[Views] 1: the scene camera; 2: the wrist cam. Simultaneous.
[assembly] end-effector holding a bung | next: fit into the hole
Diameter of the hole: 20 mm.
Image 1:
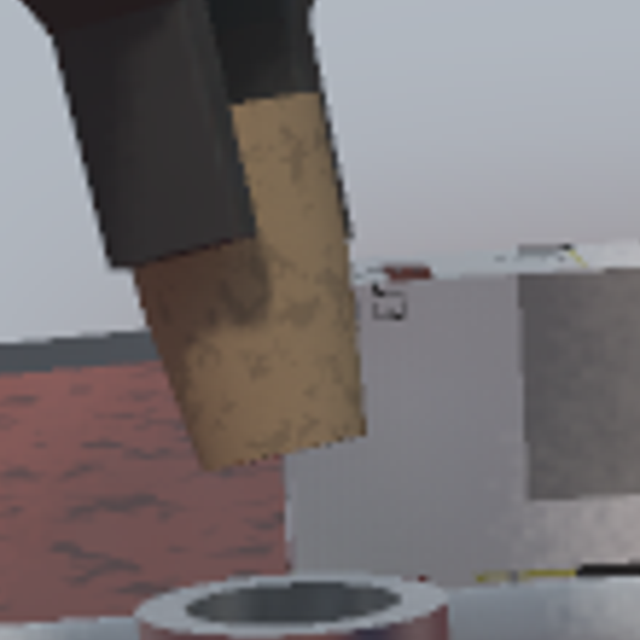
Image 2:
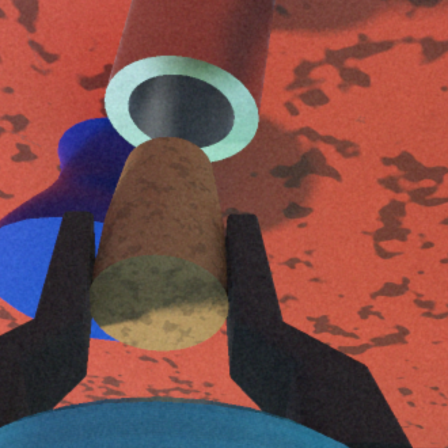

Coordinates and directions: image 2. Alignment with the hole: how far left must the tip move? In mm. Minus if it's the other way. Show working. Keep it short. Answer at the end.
Tip at (168, 172), hole at (181, 113)
Gap along the axis ≈ 14.1 mm
Pushed straight in, it lands at (181, 113)
Its miss has a component of 0.2 px right
Scale that way ≈ 5.4 px/mm
Offset = 0.2 / 5.4 = 0.0 mm
Answer: 0.0

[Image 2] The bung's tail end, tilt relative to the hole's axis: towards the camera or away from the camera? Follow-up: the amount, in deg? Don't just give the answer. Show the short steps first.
If it were straight, the bung would be seen about 52° from end-on
It's seen about 39° from end-on
Its tail end leans 52 - 39 = 13° towards the camera, so its tip points away from the camera
Answer: Towards, 13 degrees

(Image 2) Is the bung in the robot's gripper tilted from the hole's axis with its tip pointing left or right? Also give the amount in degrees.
Left, 5 degrees
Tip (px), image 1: (284, 453)
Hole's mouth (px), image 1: (292, 603)
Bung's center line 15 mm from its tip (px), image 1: (248, 294)
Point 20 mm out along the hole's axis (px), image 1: (281, 390)
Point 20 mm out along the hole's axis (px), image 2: (163, 198)
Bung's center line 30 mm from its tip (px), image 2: (158, 297)
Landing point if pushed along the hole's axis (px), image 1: (292, 603)

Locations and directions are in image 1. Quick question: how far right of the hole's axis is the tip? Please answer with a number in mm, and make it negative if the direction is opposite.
0.0
